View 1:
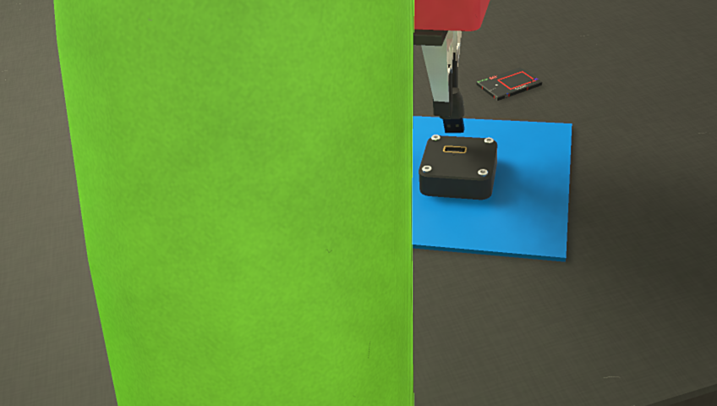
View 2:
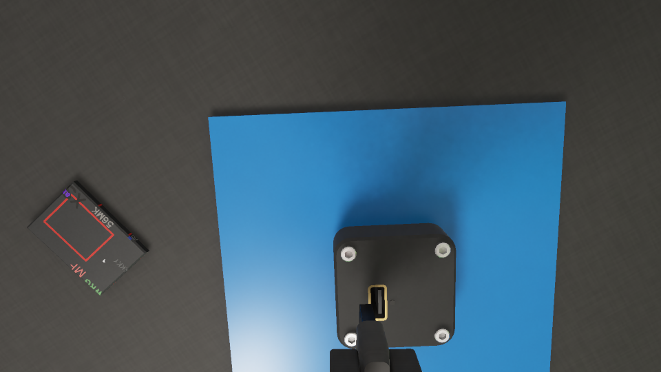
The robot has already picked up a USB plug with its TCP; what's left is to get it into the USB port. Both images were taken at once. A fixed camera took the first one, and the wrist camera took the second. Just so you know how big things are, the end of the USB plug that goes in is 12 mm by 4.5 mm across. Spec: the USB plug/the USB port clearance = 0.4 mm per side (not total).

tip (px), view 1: (454, 131)
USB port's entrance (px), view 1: (454, 149)
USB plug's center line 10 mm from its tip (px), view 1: (452, 118)
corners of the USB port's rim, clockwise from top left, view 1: (445, 146), (465, 147), (464, 152), (444, 151)
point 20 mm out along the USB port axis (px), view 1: (454, 122)
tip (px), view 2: (365, 318)
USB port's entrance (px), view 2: (377, 302)
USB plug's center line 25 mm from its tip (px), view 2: (374, 368)
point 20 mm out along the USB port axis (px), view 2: (384, 330)
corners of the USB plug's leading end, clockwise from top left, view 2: (359, 303), (372, 303), (371, 332), (358, 332)
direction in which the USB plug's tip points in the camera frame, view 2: [-0.03, -0.31, 0.95]
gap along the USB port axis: 9.9 mm
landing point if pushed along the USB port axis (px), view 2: (363, 305)
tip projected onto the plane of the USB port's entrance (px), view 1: (455, 144)
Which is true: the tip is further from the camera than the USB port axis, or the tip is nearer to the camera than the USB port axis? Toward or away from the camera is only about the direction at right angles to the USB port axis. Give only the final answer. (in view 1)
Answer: further
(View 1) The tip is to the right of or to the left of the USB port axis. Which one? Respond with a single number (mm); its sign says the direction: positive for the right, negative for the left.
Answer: +0.2
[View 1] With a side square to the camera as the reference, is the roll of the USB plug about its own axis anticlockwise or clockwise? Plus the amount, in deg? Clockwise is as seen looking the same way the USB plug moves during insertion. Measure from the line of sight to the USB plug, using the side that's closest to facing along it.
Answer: clockwise, 16°
